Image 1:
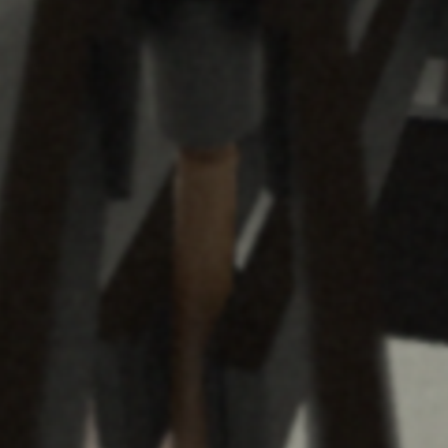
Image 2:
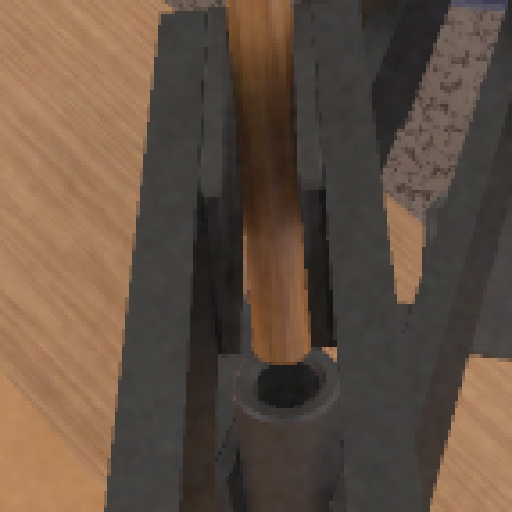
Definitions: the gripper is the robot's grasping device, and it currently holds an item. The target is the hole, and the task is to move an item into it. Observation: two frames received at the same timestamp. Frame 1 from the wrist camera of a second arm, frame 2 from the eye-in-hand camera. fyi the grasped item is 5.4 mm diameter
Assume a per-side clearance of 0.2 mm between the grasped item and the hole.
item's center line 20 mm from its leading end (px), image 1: (200, 339)
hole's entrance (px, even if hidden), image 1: (207, 115)
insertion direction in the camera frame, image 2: [0.05, 0.86, 0.51]
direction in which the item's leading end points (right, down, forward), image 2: [0.05, 0.96, 0.29]
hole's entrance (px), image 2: (286, 379)
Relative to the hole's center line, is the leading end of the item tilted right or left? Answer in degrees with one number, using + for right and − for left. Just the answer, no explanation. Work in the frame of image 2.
-1.2
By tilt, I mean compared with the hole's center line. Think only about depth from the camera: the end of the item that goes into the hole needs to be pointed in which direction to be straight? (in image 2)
Away from the camera
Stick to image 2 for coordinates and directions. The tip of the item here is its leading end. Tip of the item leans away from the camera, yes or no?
No
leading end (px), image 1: (207, 143)
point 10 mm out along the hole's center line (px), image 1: (212, 202)
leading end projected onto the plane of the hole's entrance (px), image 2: (285, 378)
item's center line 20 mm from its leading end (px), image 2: (268, 147)
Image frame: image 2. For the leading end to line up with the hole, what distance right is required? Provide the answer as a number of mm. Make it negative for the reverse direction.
0
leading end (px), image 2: (283, 354)
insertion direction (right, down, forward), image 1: [-0.03, -0.88, -0.48]
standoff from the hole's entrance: 3 mm
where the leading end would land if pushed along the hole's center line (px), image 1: (205, 116)
